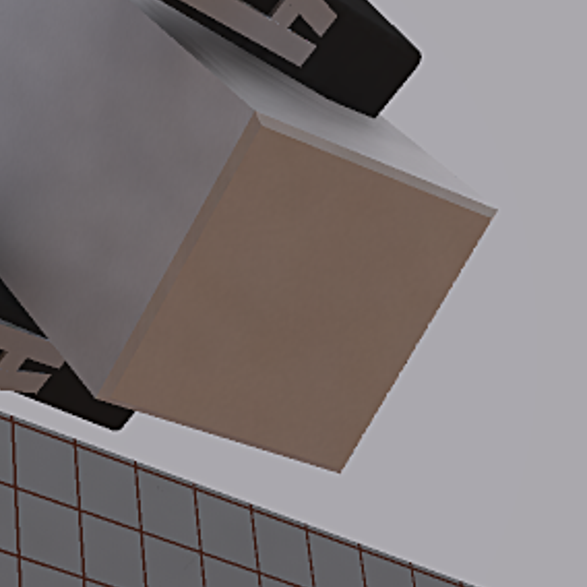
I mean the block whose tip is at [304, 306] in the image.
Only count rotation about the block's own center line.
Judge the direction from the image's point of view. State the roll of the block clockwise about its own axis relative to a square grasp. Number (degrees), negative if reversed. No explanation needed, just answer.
-8
